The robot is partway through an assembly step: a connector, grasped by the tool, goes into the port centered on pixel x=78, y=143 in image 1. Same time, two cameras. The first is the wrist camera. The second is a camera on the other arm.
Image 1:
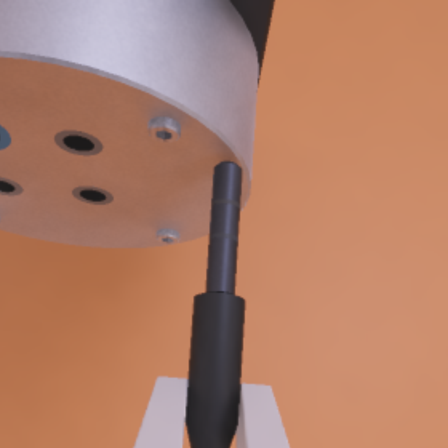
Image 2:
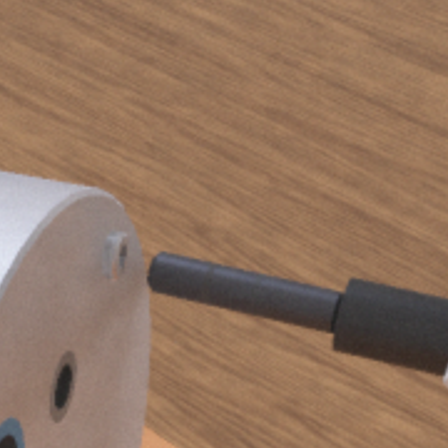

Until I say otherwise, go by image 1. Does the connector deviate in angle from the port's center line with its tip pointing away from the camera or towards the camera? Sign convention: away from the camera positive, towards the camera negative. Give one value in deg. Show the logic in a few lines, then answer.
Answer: Tip at (228, 165)
50 mm back along its center line: (213, 393)
If it were straight, that would be at (212, 391)
The difference has a component of 2.1 px away from the camera
At about 0.98 px/mm, that's 2.1 / 0.98 = 2.1 mm
Its back end leans asin(2.1 / 50) = 2° that way, so its tip points towards the camera
So: -2
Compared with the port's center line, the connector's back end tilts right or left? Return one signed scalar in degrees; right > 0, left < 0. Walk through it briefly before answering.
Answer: Tip at (228, 165)
50 mm back along its center line: (213, 393)
If it were straight, that would be at (212, 391)
The difference has a component of 2.5 px right
At about 4.83 px/mm, that's 2.5 / 4.83 = 0.5 mm
Its back end leans asin(0.5 / 50) = 1° that way, so its tip points left
So: 1
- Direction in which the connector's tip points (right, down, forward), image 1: [0.06, -0.99, 0.14]
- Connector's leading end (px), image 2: (152, 270)
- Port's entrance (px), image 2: (63, 386)
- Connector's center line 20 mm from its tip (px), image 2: (277, 299)
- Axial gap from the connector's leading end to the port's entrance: 1.9 mm
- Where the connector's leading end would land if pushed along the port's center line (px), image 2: (140, 268)
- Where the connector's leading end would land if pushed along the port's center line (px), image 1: (229, 157)
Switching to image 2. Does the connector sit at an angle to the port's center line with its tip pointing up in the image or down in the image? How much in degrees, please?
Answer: 2 deg up
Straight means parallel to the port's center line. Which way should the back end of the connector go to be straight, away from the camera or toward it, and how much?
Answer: Toward the camera, 2 degrees.
